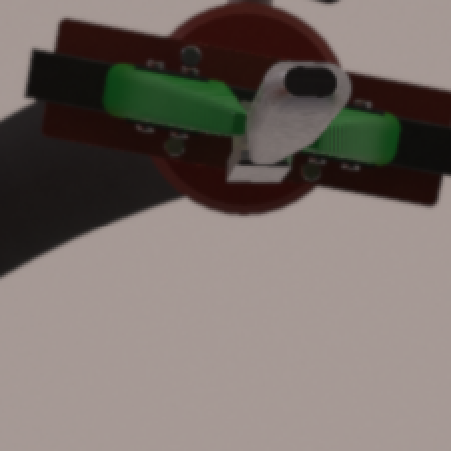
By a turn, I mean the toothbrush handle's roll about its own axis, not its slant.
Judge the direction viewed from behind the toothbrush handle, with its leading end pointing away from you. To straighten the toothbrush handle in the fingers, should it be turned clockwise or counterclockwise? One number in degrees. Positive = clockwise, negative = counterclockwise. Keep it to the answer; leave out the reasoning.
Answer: -8.4
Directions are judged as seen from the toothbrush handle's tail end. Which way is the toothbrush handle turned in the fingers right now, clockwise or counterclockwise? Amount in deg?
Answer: clockwise, 8.4°
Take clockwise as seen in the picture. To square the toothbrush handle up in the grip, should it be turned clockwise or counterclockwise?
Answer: clockwise
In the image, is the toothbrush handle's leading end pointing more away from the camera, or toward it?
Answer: toward
